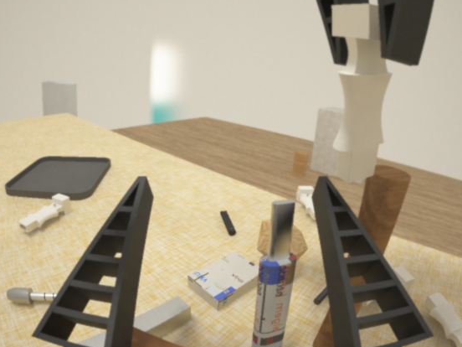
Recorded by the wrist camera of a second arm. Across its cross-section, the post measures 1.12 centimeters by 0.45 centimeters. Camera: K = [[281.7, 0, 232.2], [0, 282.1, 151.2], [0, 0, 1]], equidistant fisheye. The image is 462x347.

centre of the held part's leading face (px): (354, 175)
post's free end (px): (283, 201)
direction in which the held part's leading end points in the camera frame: [0.05, 0.91, 0.42]
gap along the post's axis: 13.0 mm
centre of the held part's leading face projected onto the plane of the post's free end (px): (350, 203)
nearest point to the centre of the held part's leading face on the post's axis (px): (286, 172)
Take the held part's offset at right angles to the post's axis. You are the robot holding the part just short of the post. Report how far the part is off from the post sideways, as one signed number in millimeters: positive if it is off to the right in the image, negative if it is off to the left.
+29.7 mm
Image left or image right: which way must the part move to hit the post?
Image left
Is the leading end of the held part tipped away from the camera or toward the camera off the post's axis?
away
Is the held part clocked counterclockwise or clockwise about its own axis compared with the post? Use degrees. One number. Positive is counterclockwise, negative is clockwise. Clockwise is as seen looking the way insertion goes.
0
